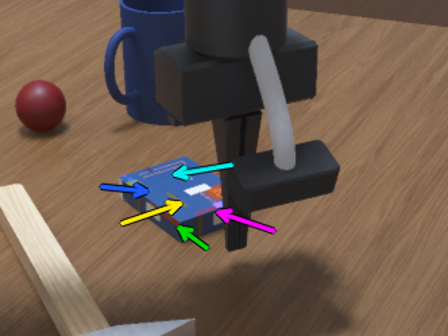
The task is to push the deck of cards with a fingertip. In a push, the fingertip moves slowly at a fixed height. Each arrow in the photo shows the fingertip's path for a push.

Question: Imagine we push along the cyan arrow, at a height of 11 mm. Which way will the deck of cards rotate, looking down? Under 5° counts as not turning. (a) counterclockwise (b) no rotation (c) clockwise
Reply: a
